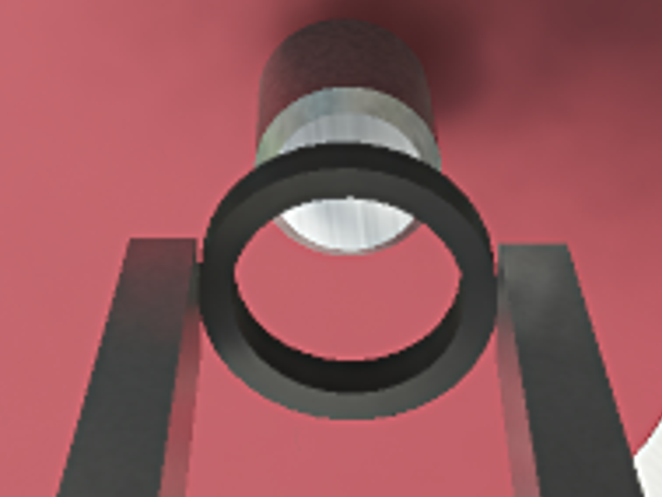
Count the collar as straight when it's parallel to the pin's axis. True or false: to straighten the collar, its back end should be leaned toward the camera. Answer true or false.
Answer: true
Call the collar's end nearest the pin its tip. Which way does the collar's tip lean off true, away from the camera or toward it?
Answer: Toward
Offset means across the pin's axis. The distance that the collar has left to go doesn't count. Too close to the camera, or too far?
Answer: Too close.
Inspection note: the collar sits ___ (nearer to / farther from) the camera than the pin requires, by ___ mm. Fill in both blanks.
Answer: Nearer to, 2.1 mm
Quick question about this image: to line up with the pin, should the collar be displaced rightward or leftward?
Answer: It should be displaced rightward.
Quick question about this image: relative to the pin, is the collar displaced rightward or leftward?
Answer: It's displaced leftward.
